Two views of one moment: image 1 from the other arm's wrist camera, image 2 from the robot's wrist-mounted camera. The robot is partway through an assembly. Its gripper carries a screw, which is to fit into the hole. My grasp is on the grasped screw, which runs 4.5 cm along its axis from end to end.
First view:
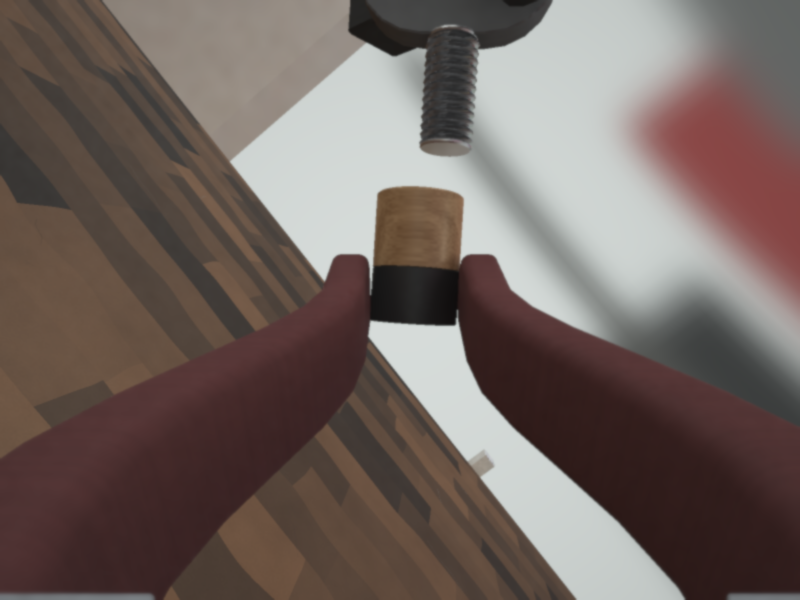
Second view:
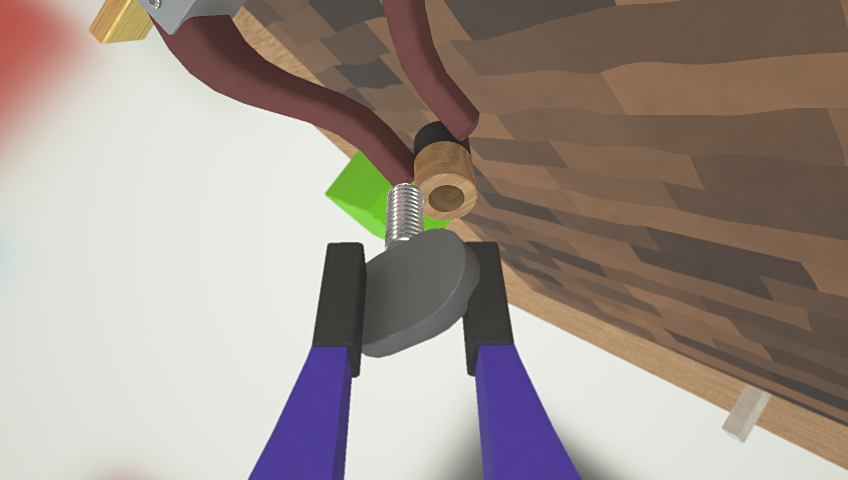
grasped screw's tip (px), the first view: [445, 149]
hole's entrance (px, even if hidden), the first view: [420, 195]
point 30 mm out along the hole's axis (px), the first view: [429, 52]
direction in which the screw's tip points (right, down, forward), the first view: [-0.07, 1.00, 0.02]
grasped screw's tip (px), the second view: [405, 195]
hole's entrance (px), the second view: [446, 198]
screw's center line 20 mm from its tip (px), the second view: [404, 250]
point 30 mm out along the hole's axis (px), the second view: [454, 279]
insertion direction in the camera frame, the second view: [-0.03, -0.73, 0.68]
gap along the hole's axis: 6.0 mm
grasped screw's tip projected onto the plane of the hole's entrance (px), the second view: [405, 181]
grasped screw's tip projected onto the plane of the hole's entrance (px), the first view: [443, 182]
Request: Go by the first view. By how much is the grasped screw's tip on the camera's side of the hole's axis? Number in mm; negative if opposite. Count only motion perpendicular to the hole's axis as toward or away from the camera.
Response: 12.9
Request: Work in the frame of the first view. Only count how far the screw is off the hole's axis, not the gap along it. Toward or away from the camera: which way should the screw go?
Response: Away from the camera
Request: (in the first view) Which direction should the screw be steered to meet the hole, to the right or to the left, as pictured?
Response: It should be steered to the left.
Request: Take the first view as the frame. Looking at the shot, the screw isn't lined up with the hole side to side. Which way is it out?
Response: Right
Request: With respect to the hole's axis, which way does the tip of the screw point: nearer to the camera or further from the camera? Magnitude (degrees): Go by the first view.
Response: 1 deg further
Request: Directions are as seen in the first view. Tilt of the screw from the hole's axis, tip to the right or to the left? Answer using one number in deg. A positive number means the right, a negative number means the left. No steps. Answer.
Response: 0
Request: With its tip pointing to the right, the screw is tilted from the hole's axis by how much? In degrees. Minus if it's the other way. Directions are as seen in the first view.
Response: 0
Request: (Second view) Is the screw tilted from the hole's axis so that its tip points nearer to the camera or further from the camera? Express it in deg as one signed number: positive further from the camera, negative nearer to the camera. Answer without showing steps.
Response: 0
